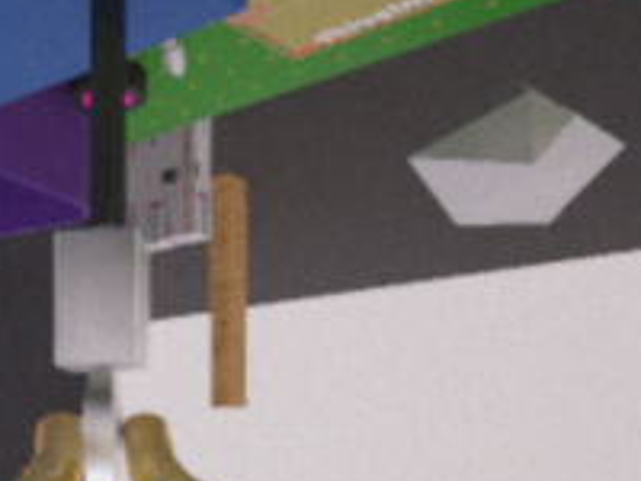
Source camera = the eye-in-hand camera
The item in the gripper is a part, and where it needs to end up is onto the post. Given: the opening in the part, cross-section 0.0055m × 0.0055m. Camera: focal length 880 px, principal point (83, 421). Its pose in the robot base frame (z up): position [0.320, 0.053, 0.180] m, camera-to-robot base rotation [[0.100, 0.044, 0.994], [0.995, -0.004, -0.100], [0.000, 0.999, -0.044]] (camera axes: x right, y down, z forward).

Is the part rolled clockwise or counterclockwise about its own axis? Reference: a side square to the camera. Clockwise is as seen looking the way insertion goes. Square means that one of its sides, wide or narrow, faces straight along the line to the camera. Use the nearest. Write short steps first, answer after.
Across its leading end, its midline runs from (63, 241) to (143, 236)
Square to the camera, that would run from (62, 238) to (143, 238)
So it's rolled about 12° counterclockwise
Answer: Counterclockwise

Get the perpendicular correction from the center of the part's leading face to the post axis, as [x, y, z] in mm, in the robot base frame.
[5.8, 0.4, 0.0]

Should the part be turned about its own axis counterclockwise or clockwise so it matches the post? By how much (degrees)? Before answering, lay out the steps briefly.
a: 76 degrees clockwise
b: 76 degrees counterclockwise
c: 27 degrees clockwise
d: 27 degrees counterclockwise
Across its leading end, its midline runs from (63, 241) to (143, 236)
Matched to the post, that would run from (72, 245) to (135, 231)
So it's rolled about 27° clockwise
Answer: d

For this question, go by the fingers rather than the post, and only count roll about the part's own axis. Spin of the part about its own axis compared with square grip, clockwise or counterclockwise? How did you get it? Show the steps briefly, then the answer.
Across its leading end, its midline runs from (63, 241) to (143, 236)
Square in the fingers, that would run from (62, 238) to (143, 238)
So it's rolled about 13° counterclockwise
Answer: Counterclockwise

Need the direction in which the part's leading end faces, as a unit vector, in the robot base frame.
[0.00, 0.00, -1.00]
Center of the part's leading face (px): (103, 238)
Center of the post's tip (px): (107, 228)
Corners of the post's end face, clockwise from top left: (87, 228), (109, 223), (127, 229), (105, 233)
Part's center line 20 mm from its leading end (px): (103, 355)
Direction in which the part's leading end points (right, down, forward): [0.00, -1.00, 0.04]
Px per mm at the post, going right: 5.6
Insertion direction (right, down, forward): [0.00, -1.00, 0.04]
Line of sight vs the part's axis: 76 degrees

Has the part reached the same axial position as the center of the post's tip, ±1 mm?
No
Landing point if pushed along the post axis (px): (103, 219)
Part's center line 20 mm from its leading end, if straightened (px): (103, 355)
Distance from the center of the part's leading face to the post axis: 5.8 mm
